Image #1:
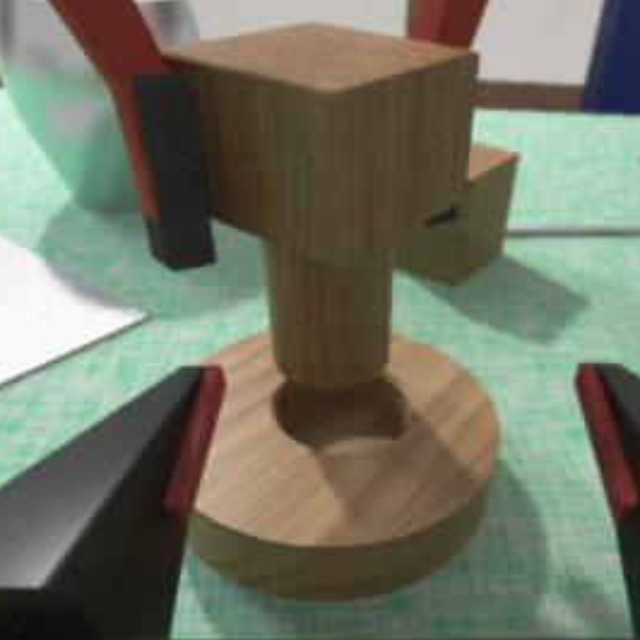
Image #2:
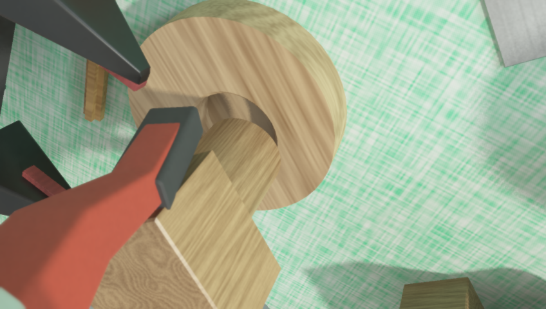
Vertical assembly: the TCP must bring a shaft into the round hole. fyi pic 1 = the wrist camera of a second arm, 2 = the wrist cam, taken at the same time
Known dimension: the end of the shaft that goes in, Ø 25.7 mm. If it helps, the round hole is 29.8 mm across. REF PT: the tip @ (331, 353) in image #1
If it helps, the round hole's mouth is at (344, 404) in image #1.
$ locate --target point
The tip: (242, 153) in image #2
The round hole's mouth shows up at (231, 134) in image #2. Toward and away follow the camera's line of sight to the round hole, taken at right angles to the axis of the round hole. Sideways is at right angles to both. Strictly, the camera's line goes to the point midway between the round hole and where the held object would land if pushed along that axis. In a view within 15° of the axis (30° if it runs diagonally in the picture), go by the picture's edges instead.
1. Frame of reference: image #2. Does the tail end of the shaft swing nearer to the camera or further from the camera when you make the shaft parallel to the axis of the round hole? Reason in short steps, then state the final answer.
Tip at (242, 153)
50 mm back along its center line: (160, 264)
If it were straight, that would be at (162, 270)
The difference has a component of 3.3 px nearer to the camera
At about 2.3 px/mm, that's 3.3 / 2.3 = 1.4 mm
Its tail end leans asin(1.4 / 50) = 2° that way, so its tip points further from the camera
So: further
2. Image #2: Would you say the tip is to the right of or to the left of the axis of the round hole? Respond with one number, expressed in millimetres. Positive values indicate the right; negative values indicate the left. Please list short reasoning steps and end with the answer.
Tip at (242, 153), round hole at (231, 134)
Gap along the axis ≈ 8.8 mm
Pushed straight in, it lands at (252, 138)
Its miss has a component of 19.3 px to the right
Scale that way ≈ 3.04 px/mm
Offset = 19.3 / 3.04 = 6.3 mm
So: 6.3
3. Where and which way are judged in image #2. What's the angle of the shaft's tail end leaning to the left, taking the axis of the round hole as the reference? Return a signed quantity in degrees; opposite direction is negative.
1
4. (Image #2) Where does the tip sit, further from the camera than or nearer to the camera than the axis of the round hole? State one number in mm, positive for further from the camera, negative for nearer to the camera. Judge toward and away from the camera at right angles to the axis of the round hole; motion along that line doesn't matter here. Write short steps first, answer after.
Image #2: tip at (242, 153), round hole at (231, 134)
Image #1: tip at (331, 353), round hole at (344, 404)
Let g be the gap along the axis, d the offset away from image #2's camera, and s the offset to the right in image #2
s ≈ 6.4 mm
In image #2 it looks 2.9 mm out along the axis: 0.67 g + 0.74 d - 0.02 s = 2.9
In image #1 it looks -3.0 mm across the axis (right is positive): 0.99 d + 0.13 s = -3.0
Solving: g = 8.8 mm, d = -3.9 mm
So: -3.9
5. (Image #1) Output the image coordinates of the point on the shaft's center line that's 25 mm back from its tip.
(328, 248)
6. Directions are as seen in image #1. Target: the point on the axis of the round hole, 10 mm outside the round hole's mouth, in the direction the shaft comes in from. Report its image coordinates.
(345, 366)
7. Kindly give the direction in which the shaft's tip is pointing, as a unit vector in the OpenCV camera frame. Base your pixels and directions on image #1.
[-0.03, 0.77, 0.63]
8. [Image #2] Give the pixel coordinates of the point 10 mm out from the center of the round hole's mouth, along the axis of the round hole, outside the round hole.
(219, 151)
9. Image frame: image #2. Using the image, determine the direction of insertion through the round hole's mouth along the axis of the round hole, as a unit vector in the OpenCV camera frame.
[0.34, -0.56, 0.75]
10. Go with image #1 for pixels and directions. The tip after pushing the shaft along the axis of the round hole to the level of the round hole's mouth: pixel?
(331, 385)
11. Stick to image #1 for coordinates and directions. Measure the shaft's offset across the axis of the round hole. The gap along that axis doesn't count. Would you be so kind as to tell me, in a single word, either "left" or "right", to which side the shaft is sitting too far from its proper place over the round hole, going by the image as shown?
left
